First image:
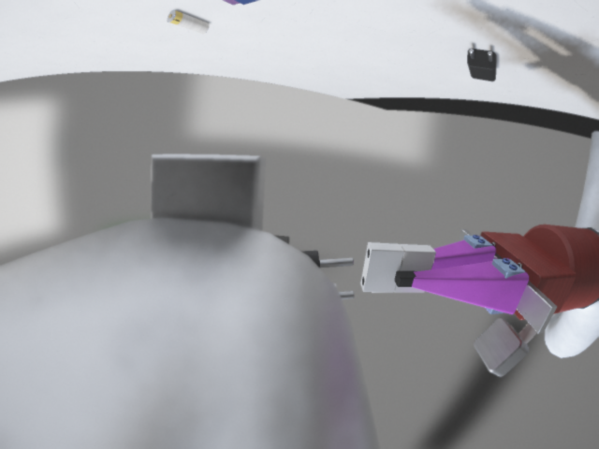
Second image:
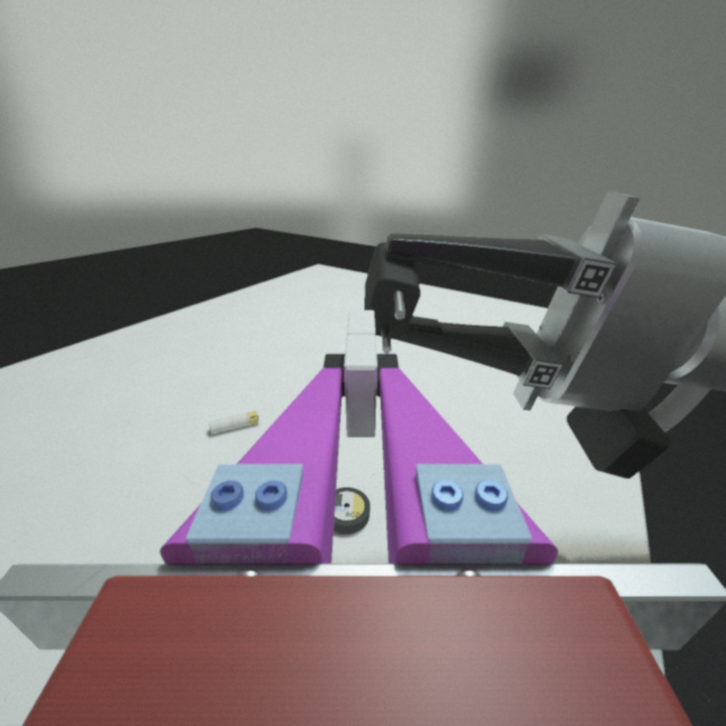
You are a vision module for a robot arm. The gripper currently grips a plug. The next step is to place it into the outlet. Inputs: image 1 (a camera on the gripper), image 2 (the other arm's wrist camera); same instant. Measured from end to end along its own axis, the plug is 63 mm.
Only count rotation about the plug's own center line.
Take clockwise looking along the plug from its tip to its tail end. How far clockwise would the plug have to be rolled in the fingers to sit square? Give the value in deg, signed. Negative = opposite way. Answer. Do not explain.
-5
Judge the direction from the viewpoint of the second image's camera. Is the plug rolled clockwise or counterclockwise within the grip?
Clockwise
